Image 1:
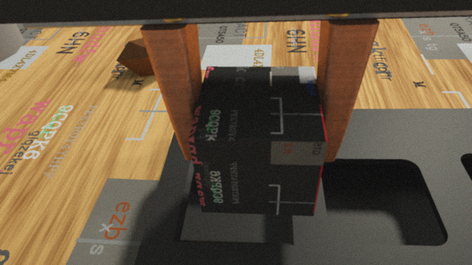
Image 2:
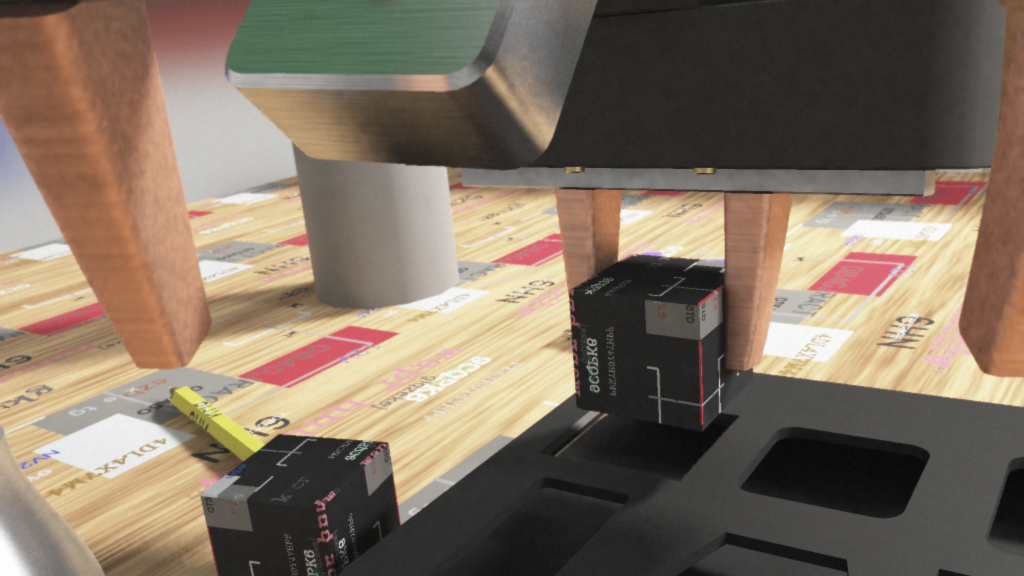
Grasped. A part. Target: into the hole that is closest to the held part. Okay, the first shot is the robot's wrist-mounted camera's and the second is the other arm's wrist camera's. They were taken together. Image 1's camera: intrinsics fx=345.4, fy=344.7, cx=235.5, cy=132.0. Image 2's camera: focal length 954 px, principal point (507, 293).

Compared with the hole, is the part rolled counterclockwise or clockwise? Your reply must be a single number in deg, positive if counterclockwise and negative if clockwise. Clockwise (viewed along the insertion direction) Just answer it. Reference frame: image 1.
0
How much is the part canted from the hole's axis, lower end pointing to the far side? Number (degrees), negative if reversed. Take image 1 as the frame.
0
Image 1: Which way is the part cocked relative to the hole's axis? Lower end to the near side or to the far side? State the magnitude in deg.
0°
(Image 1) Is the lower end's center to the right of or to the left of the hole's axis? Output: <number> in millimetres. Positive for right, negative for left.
8.4
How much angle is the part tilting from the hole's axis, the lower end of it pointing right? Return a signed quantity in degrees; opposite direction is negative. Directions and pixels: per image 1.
-1
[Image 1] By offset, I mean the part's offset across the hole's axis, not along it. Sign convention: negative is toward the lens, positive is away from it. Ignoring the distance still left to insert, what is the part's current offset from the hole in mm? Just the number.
-1.4
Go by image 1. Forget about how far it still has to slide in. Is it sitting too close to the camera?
Yes
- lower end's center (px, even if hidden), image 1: (258, 173)
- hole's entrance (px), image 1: (236, 194)
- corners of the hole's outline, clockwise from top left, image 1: (195, 157), (285, 158), (289, 241), (178, 237)
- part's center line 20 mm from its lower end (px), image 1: (258, 130)
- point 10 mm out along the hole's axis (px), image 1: (234, 177)
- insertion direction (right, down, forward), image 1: [0.06, 0.74, 0.67]
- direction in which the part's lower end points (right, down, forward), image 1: [0.04, 0.74, 0.67]
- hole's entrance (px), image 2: (641, 433)
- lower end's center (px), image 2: (666, 394)
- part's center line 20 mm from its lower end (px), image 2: (663, 322)
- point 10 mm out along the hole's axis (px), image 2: (639, 400)
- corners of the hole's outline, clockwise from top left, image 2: (546, 451), (611, 398), (732, 417), (677, 477)
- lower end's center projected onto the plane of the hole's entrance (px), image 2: (668, 439)
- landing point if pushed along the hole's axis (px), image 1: (258, 196)
